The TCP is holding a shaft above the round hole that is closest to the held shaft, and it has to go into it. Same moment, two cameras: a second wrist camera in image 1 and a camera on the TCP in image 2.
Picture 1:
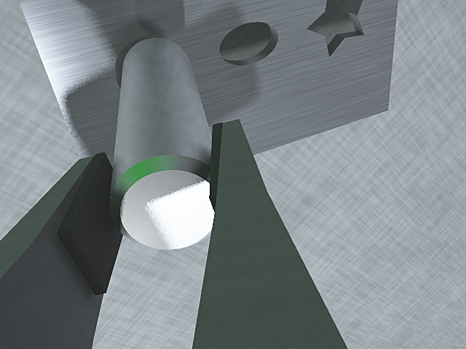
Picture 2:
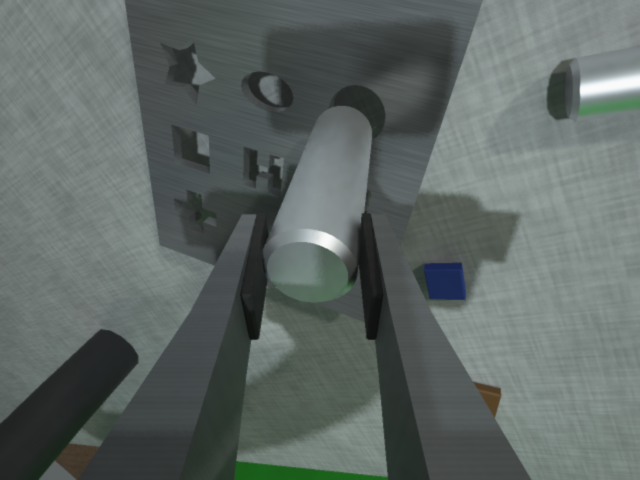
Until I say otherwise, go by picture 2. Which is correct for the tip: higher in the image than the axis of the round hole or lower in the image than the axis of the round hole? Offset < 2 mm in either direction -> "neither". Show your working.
Tip at (343, 132), round hole at (356, 115)
Gap along the axis ≈ 9.5 mm
Pushed straight in, it lands at (351, 123)
Its miss has a component of 8.6 px down in the image
Scale that way ≈ 2.87 px/mm
Offset = 8.6 / 2.87 = 3.0 mm
Answer: lower
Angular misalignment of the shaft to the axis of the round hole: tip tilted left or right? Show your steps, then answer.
Tip at (343, 132)
50 mm back along its center line: (320, 221)
If it were straight, that would be at (277, 205)
The difference has a component of 41.8 px right
At about 4.14 px/mm, that's 41.8 / 4.14 = 10.1 mm
Its tail end leans asin(10.1 / 50) = 12° that way, so its tip points left
Answer: left
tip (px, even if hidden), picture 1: (157, 69)
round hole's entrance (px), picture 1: (148, 70)
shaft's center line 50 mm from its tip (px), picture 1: (165, 157)
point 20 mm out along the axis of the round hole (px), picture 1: (165, 94)
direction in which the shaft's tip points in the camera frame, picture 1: [-0.17, -0.53, 0.83]
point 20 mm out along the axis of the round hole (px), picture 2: (338, 135)
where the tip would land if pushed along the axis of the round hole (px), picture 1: (149, 59)
